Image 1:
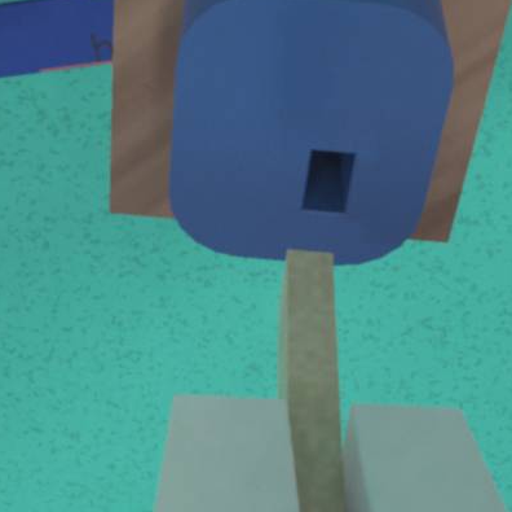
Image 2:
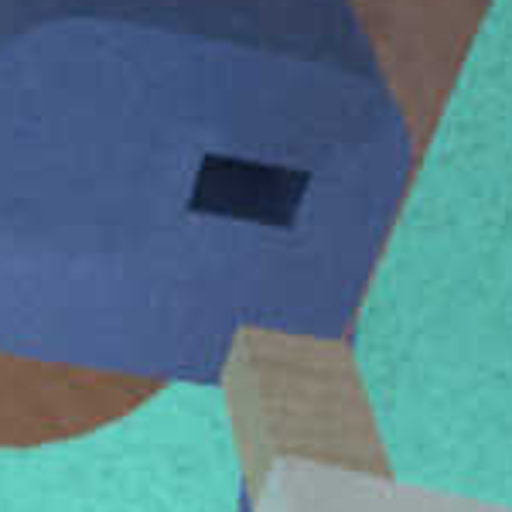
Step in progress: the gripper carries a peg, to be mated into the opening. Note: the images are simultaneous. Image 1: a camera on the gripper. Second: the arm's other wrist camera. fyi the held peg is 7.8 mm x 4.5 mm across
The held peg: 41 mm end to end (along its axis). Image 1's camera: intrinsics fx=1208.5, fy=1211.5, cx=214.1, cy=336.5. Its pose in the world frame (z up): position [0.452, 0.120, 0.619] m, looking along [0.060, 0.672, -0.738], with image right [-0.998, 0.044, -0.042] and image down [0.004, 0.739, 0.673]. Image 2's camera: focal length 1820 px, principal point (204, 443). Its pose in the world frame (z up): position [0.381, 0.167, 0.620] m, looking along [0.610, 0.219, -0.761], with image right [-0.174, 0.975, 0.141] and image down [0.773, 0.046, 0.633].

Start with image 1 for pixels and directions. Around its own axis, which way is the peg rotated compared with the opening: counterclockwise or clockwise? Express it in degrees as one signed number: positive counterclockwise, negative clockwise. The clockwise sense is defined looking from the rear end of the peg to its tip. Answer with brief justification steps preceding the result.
Across its tip, its midline runs from (282, 277) to (327, 281)
Matched to the opening, that would run from (282, 277) to (327, 281)
So it's rolled about 0°
Answer: 0
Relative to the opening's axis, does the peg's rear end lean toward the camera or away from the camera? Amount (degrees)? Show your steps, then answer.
If it were straight, the peg would be seen about 40° from end-on
It's seen about 40° from end-on
Its rear end leans 40 - 40 = 0°
Answer: 0 degrees
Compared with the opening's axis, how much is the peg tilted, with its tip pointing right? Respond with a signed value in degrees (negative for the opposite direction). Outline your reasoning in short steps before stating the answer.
Tip at (304, 279)
20 mm back along its center line: (308, 423)
If it were straight, that would be at (308, 423)
The difference has a component of 0.0 px right
At about 11.22 px/mm, that's 0.0 / 11.22 = 0.0 mm
Its rear end leans asin(0.0 / 20) = 0° that way
Answer: 0
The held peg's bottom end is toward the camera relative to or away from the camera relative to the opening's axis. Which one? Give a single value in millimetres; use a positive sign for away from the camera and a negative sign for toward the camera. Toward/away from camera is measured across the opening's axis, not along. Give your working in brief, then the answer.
Image 1: tip at (304, 279), opening at (328, 183)
Image 2: tip at (283, 358), opening at (249, 192)
Let g be the gap along the axis, d the offset away from image 1's camera, and s the offset to the right in image 1
s ≈ -2.8 mm
In image 1 it looks 9.5 mm out along the axis: 0.58 g + 0.82 d + 0.01 s = 9.5
In image 2 it looks -1.0 mm across the axis (right is positive): 0.92 d + 0.39 s = -1.0
Solving: g = 16.3 mm, d = 0.1 mm
Answer: 0.1
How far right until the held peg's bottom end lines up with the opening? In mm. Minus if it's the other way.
2.8
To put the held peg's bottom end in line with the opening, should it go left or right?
Right
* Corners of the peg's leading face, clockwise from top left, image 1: (287, 247), (332, 251), (321, 310), (278, 306)
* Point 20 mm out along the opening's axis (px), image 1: (334, 300)
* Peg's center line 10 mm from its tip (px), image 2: (311, 452)
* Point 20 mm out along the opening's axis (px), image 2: (298, 355)
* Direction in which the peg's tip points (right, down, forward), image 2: [-0.14, -0.63, 0.76]
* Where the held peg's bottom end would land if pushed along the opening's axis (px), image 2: (245, 225)
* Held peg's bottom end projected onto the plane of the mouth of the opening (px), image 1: (302, 185)
